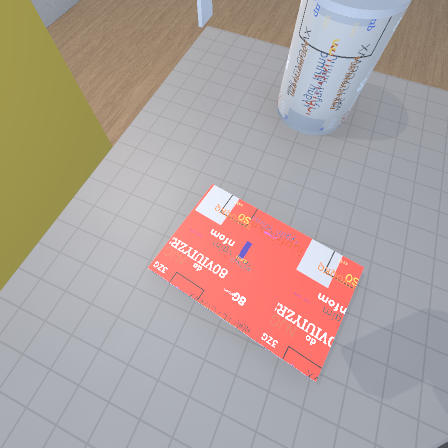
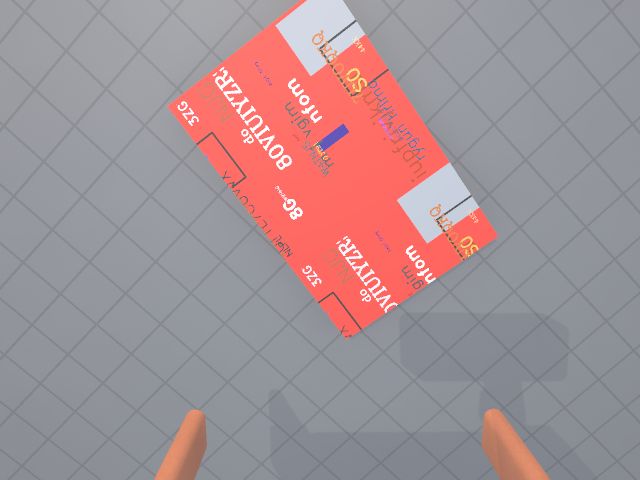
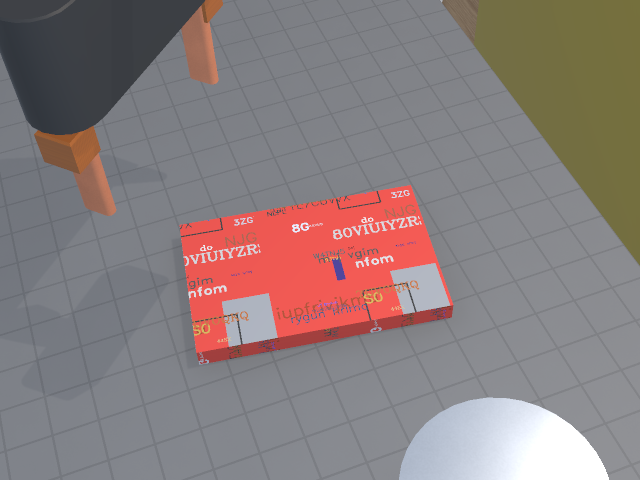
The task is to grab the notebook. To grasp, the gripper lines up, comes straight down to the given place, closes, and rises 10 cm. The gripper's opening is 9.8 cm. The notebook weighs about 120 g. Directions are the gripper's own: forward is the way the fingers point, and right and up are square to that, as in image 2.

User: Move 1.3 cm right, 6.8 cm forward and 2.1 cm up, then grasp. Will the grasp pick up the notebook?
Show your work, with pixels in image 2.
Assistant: Open fingertips: (265, 306) and (458, 305)
Their height above the table: 0.5 cm
Way in: clear.
The fingers overlap it by 0.7 cm from their tips.
They meet a corner or a slope.
That's too steep for friction to hold.
Answer: No.
